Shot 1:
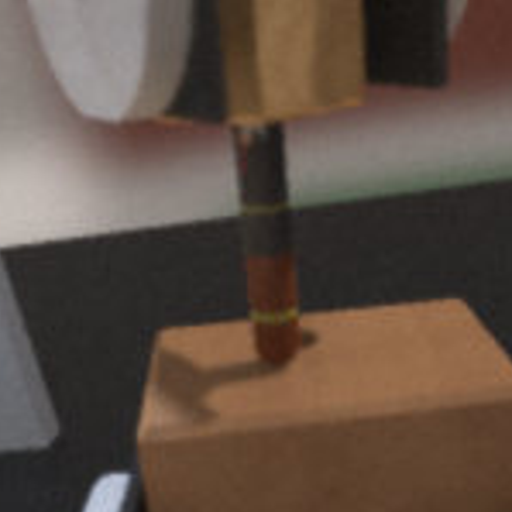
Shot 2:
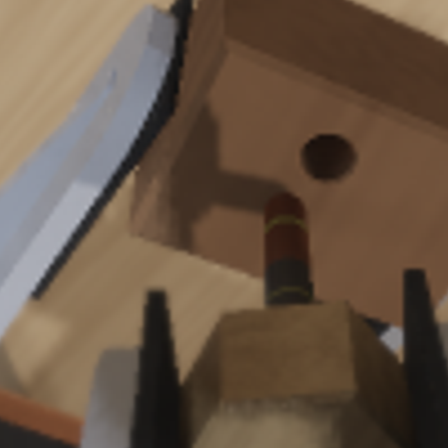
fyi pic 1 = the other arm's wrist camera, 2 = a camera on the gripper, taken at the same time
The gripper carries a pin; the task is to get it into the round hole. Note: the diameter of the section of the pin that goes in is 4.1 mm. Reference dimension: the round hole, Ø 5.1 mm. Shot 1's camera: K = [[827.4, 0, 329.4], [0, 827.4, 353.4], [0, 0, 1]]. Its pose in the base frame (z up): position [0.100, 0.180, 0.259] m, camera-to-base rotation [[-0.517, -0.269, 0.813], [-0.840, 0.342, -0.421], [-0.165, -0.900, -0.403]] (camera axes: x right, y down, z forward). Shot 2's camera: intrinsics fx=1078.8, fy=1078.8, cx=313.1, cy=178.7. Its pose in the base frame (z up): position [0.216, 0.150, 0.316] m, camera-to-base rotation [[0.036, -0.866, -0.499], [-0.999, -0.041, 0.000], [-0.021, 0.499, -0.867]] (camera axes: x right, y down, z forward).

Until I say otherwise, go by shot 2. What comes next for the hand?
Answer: Tilt the pin's tail end 2° closer to the camera, pivoting on its tip. Shift the pin 4.5 mm right and 4.1 mm closer to the camera. Then slide it straight in.
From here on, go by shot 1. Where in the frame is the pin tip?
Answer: x=279, y=363
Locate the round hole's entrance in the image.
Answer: x=291, y=338
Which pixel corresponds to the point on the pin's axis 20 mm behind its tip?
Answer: x=259, y=140
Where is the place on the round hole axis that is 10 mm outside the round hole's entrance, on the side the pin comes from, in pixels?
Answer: x=282, y=239
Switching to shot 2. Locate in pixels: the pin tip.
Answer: x=284, y=202
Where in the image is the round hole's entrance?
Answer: x=327, y=159
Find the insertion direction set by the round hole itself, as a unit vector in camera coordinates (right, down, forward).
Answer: [-0.07, -0.54, 0.84]
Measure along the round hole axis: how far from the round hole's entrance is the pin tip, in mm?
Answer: 0.2 mm
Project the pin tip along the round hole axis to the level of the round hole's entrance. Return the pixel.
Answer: x=284, y=201
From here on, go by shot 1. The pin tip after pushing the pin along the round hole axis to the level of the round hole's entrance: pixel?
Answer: x=279, y=364
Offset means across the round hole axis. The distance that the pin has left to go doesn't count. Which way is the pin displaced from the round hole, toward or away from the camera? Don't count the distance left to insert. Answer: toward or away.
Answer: toward
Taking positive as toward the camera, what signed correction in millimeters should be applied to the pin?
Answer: -5.9 mm
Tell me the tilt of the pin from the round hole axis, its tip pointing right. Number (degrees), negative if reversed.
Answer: 0
